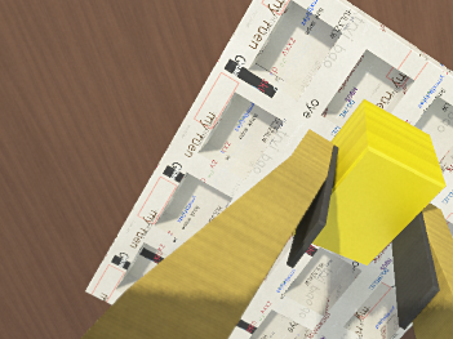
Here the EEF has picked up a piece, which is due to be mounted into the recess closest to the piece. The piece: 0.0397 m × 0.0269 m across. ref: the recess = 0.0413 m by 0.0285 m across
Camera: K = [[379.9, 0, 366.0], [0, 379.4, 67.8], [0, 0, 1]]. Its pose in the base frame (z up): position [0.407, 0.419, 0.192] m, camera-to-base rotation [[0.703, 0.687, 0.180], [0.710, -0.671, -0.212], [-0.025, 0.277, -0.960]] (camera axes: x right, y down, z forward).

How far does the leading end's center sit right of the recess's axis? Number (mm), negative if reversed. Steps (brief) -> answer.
Leading end at (363, 156), recess at (367, 98)
Gap along the axis ≈ 58.6 mm
Pushed straight in, it lands at (367, 97)
Its miss has a component of 0.5 px right
Scale that way ≈ 2.02 px/mm
Offset = 0.5 / 2.02 = 0.2 mm
Final answer: 0.2
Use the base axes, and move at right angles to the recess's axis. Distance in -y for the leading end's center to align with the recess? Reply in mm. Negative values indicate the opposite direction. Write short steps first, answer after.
Move right ≈ -0.3 mm, along [0.74, 0.67, 0.00]
Move away from the camera ≈ 0.5 mm, along [0.67, -0.74, 0.00]
y: -0.3 × 0.67 + 0.5 × -0.74 = -0.6 mm
Final answer: 0.6
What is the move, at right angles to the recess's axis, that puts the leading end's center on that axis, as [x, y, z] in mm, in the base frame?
[0.2, -0.5, 0.0]
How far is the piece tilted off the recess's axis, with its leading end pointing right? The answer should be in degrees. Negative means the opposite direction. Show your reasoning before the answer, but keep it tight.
Leading end at (363, 156)
20 mm back along its center line: (366, 200)
If it were straight, that would be at (361, 190)
The difference has a component of 5.8 px right
At about 3.36 px/mm, that's 5.8 / 3.36 = 1.7 mm
Its rear end leans asin(1.7 / 20) = 5° that way, so its leading end points left
Final answer: -5
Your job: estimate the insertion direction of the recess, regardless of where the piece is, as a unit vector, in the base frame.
[0.00, 0.00, -1.00]
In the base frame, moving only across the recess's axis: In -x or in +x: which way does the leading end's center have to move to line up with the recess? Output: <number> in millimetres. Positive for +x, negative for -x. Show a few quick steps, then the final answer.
Move right ≈ -0.3 mm, along [0.74, 0.67, 0.00]
Move away from the camera ≈ 0.5 mm, along [0.67, -0.74, 0.00]
x: -0.3 × 0.74 + 0.5 × 0.67 = 0.1 mm
Final answer: 0.1
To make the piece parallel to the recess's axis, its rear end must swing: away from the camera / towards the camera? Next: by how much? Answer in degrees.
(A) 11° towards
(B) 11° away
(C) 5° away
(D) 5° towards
A
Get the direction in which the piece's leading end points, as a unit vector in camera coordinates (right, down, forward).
[-0.05, -0.45, 0.89]
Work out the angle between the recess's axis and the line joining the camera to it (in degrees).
21
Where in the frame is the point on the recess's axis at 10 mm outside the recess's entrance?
(366, 105)
